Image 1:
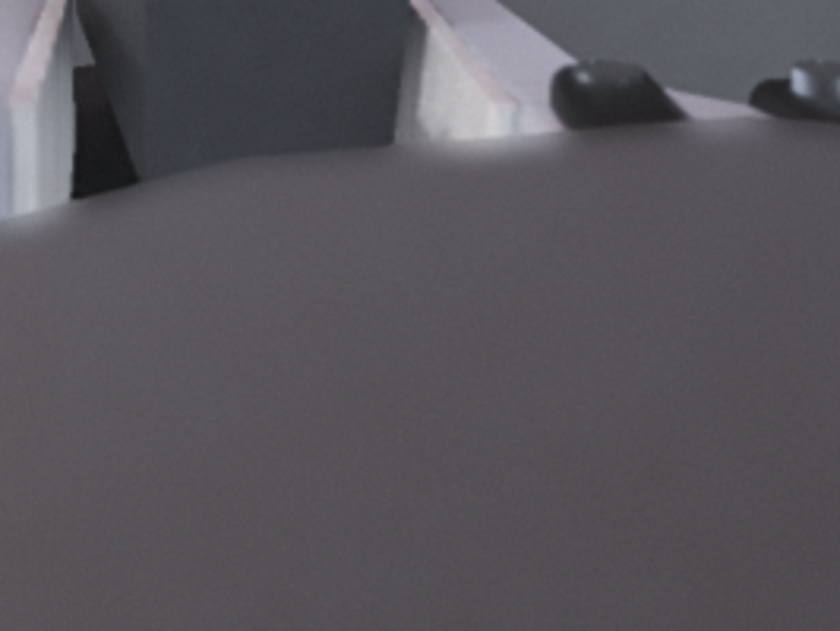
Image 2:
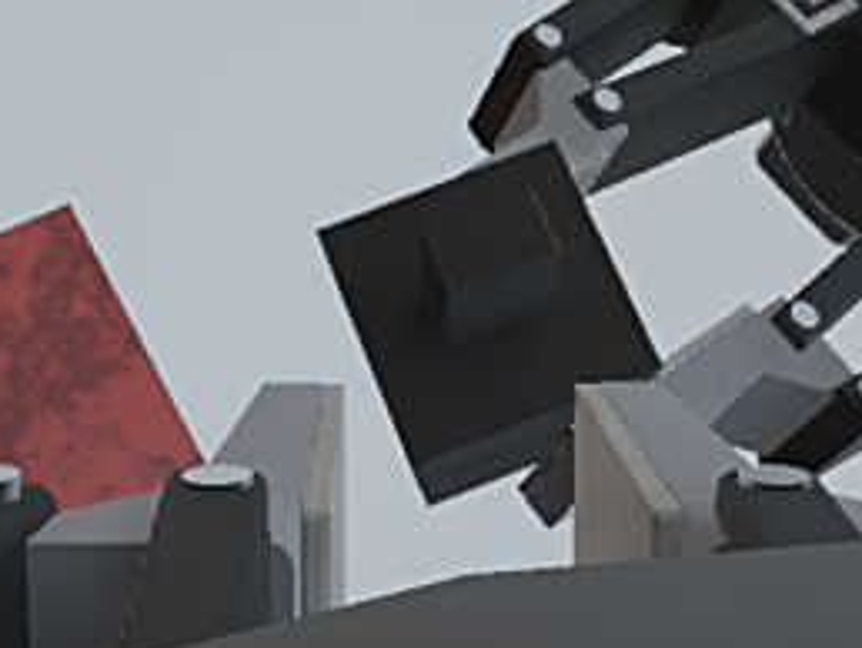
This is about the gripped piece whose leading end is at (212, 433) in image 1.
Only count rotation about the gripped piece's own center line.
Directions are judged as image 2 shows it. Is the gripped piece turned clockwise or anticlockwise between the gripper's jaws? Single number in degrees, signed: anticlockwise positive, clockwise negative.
-16
